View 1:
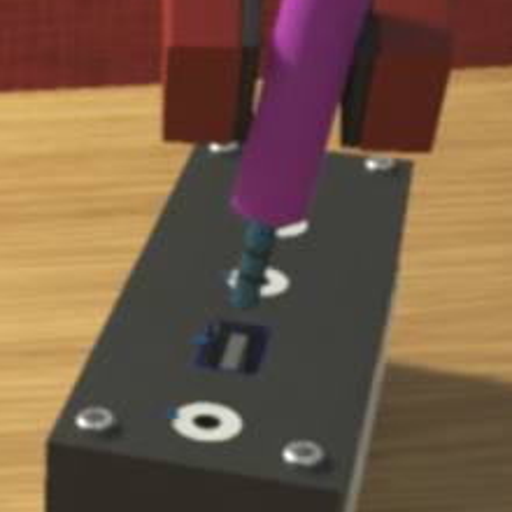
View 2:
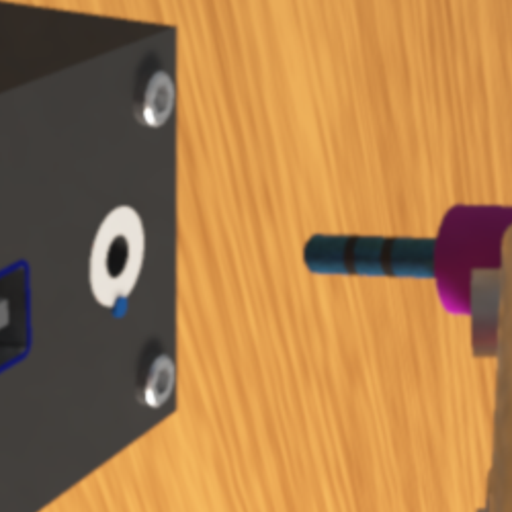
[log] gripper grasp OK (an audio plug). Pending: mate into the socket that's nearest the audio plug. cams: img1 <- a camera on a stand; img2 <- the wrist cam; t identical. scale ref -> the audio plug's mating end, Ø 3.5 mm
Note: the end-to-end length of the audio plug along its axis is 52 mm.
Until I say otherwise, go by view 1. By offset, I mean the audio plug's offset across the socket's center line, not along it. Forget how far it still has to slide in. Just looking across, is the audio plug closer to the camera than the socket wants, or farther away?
closer
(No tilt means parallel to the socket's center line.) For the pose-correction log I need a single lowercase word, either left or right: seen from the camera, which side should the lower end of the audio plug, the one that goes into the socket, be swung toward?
right
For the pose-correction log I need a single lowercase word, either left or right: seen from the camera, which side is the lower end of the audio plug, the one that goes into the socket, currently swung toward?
left
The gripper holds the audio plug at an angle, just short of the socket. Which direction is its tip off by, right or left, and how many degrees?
Left, 8 degrees
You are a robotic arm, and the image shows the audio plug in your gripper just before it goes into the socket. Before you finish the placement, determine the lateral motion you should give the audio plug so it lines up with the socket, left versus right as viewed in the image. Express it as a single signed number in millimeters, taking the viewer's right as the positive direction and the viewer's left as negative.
-3.2 mm
